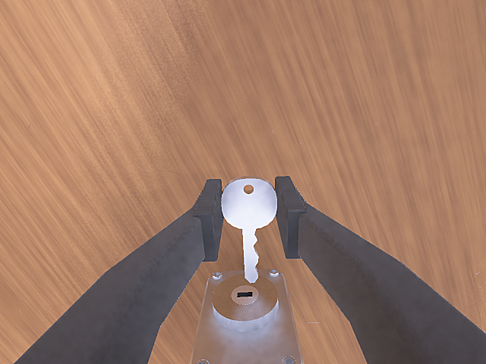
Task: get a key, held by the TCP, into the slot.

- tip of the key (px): [252, 281]
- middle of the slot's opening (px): [244, 294]
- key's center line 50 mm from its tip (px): [248, 178]
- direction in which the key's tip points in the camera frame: [0.04, 0.93, 0.36]
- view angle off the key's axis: 48.3°
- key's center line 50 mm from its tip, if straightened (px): [245, 176]

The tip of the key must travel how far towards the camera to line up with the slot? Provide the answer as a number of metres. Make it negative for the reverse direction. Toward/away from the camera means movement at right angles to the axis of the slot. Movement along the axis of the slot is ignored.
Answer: 0.003

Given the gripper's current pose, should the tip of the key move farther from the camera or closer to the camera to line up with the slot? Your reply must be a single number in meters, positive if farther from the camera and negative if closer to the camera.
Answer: -0.003

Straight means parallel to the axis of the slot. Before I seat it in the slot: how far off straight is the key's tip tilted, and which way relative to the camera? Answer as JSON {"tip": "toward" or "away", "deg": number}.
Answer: {"tip": "away", "deg": 3.6}

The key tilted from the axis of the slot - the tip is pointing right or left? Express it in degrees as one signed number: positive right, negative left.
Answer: -1.1
